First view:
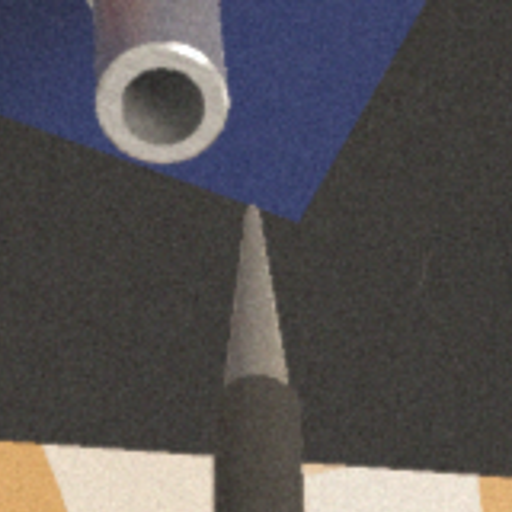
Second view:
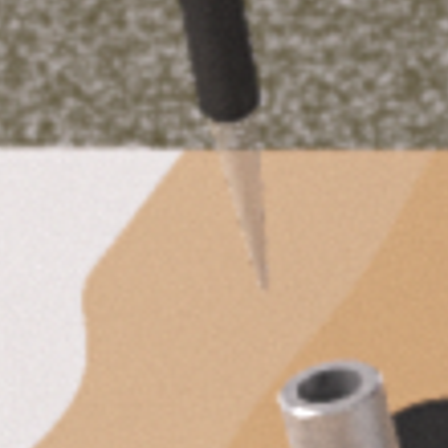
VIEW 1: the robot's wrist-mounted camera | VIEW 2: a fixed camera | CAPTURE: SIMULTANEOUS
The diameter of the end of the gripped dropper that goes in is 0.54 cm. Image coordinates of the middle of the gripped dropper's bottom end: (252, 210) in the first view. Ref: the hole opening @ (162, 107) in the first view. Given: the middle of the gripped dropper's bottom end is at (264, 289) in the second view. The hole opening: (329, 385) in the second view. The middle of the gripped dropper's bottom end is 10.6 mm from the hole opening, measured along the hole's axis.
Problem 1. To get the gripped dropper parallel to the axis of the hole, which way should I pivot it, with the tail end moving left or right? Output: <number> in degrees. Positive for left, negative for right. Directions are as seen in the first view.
-3

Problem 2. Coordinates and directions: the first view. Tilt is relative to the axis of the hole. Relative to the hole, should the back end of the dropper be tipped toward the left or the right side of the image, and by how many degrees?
Toward the right side, 3 degrees

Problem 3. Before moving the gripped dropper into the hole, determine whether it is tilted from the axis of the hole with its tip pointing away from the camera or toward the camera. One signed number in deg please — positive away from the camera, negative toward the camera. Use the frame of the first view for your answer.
0

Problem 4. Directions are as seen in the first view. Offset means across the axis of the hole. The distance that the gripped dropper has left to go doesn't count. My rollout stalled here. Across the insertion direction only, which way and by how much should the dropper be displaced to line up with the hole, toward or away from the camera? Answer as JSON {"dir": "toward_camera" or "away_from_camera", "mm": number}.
{"dir": "toward_camera", "mm": 4}

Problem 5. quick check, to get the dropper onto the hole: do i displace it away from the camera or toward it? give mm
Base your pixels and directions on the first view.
toward the camera, 4 mm
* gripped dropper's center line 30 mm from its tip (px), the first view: (257, 465)
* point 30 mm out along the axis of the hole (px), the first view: (178, 340)
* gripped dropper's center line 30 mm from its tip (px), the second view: (221, 56)
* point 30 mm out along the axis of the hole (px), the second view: (273, 156)
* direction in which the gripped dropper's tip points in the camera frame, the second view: [0.04, 0.85, 0.53]
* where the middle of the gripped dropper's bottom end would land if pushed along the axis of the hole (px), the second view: (284, 368)
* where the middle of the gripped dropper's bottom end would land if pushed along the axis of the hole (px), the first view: (243, 135)
